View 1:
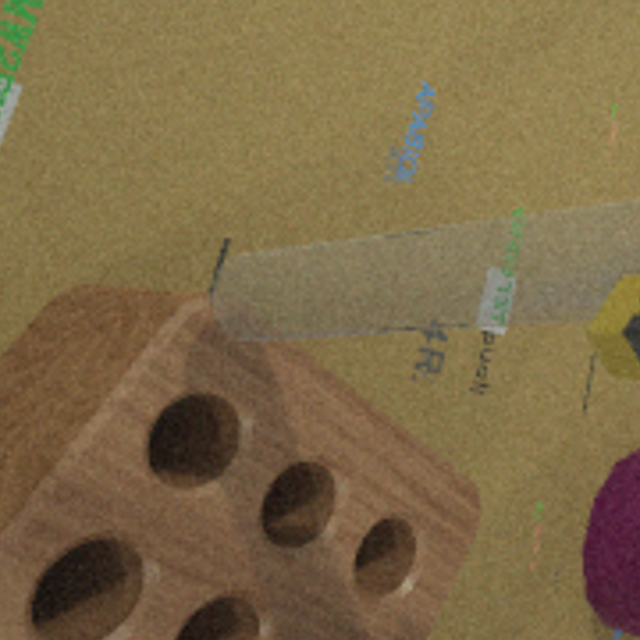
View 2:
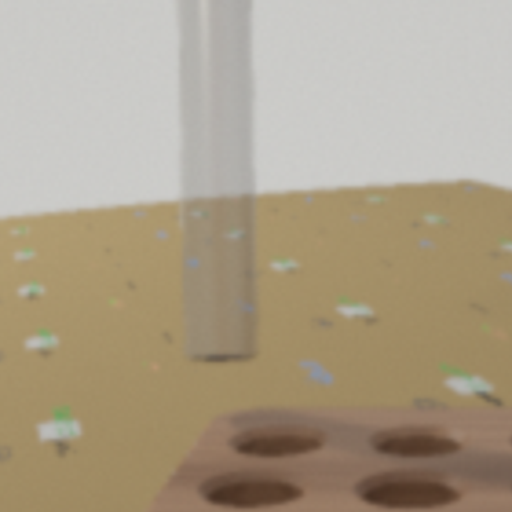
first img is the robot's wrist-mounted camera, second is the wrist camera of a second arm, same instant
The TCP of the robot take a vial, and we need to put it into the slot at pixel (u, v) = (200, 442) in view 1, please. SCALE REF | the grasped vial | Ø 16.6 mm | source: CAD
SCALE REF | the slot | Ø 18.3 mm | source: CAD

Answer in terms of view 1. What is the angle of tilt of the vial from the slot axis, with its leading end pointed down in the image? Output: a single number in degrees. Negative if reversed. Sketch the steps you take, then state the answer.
Leading end at (247, 297)
50 mm back along its center line: (453, 276)
If it were straight, that would be at (429, 311)
The difference has a component of 41.1 px up in the image
At about 6.38 px/mm, that's 41.1 / 6.38 = 6.4 mm
Its tail end leans asin(6.4 / 50) = 7° that way, so its leading end points down in the image
Final answer: +7
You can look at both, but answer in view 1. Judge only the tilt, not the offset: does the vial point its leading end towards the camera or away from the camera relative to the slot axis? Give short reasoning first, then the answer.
Leading end at (247, 297)
50 mm back along its center line: (453, 276)
If it were straight, that would be at (429, 311)
The difference has a component of 17.8 px away from the camera
At about 4.83 px/mm, that's 17.8 / 4.83 = 3.7 mm
Its tail end leans asin(3.7 / 50) = 4° that way, so its leading end points towards the camera
Final answer: Towards
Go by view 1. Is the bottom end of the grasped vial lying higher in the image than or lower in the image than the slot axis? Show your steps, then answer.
Leading end at (247, 297), slot at (200, 442)
Gap along the axis ≈ 12.3 mm
Pushed straight in, it lands at (211, 294)
Its miss has a component of 148.0 px up in the image
Scale that way ≈ 5.36 px/mm
Offset = 148.0 / 5.36 = 27.6 mm
Final answer: Higher
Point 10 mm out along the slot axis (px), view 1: (229, 449)
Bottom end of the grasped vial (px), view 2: (221, 358)
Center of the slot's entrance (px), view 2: (278, 440)
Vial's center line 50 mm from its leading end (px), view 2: (217, 137)
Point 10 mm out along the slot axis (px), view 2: (276, 394)
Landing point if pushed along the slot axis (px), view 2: (224, 410)
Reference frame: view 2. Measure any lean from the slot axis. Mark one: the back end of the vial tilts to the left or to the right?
right
